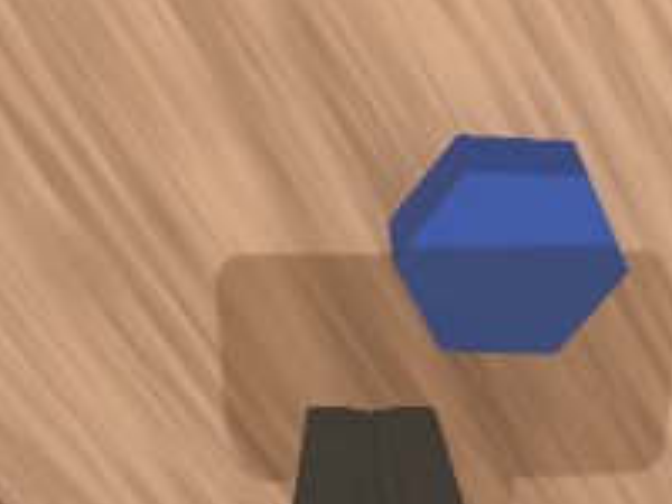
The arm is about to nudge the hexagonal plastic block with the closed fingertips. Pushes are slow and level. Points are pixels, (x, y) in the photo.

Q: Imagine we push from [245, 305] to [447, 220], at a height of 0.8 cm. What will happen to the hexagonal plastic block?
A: It slides, and turns clockwise by about 30° (seen from above).
